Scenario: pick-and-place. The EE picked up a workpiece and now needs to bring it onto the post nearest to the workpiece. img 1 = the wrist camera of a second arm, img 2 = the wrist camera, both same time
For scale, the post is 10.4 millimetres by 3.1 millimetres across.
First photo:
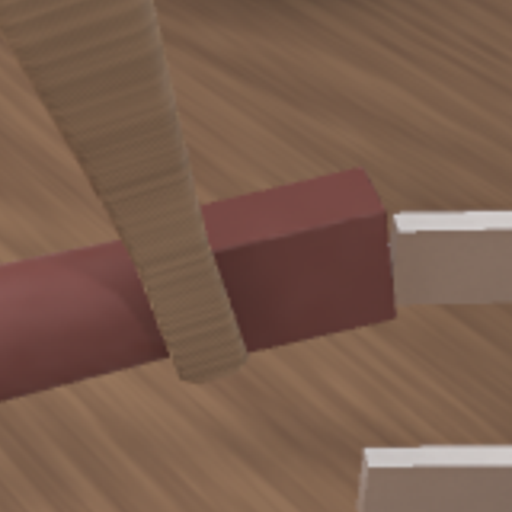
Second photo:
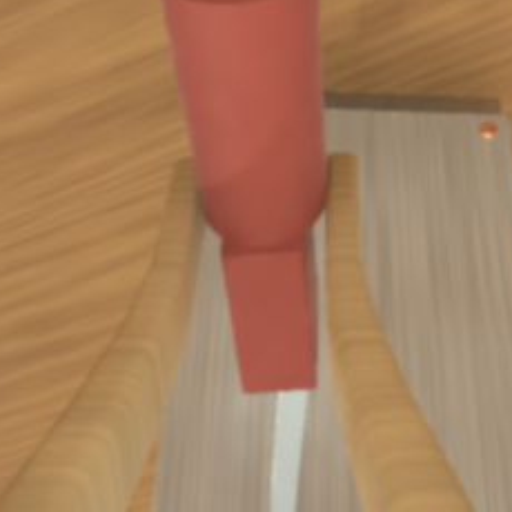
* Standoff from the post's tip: 2 mm
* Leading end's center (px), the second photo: (282, 336)

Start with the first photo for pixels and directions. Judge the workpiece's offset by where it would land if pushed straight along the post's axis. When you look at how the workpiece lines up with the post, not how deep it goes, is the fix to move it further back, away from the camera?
Yes

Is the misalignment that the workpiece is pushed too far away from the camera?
No
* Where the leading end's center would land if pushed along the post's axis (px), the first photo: (398, 242)
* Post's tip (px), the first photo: (391, 259)
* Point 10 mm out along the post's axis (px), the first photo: (298, 262)
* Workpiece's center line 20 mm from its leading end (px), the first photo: (197, 286)
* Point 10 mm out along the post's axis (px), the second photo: (303, 267)
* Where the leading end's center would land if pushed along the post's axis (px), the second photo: (281, 345)
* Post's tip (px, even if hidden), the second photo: (298, 314)

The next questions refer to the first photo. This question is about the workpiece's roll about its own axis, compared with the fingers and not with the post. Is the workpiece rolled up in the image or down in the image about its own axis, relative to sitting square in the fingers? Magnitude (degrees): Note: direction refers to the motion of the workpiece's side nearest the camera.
0°
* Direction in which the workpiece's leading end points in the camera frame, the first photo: [0.97, -0.24, -0.07]
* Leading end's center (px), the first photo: (380, 242)

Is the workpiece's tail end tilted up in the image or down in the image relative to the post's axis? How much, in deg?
12° down
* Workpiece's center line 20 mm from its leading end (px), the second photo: (266, 210)
